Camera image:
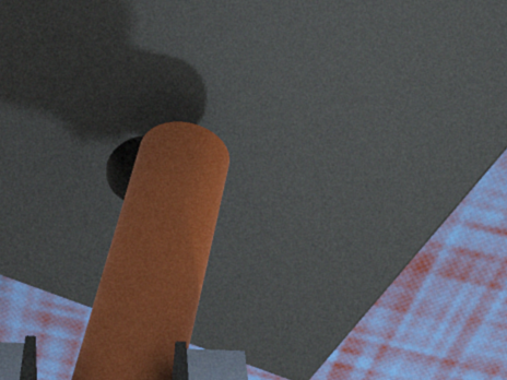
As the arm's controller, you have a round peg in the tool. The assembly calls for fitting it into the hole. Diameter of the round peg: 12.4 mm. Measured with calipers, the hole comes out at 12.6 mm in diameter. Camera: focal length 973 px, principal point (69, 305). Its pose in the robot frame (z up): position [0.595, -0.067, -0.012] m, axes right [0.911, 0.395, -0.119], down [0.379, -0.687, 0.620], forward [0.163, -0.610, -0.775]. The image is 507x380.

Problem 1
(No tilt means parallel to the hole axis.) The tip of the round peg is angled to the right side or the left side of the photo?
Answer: It is angled to the right side.
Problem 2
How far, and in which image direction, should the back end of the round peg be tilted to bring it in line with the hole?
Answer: 13° to the right
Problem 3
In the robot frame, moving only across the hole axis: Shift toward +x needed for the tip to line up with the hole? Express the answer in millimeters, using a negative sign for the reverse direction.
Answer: -0.7
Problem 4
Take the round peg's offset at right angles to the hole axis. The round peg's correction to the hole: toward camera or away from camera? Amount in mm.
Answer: Away from camera, 8.2 mm.
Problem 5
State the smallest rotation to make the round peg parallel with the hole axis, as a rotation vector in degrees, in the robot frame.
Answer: [-18, 5, 1]
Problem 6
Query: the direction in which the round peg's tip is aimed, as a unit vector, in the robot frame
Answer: [0.01, 0.31, -0.95]
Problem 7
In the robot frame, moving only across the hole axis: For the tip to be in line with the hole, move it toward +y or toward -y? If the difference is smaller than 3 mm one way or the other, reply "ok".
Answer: -y
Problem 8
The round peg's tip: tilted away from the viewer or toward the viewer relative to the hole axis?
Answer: toward
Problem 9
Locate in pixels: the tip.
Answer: (184, 155)
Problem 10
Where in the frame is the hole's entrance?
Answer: (147, 171)
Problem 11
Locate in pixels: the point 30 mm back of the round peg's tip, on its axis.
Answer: (138, 333)
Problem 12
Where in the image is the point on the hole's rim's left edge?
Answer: (105, 174)
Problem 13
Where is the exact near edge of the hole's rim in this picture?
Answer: (145, 135)
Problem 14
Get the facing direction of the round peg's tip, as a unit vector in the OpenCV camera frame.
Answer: [0.25, -0.80, 0.55]
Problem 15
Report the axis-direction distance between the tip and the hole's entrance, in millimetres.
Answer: 9.3 mm
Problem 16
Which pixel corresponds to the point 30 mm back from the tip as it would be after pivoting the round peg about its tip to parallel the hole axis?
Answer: (194, 295)
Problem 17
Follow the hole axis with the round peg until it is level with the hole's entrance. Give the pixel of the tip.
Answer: (181, 121)
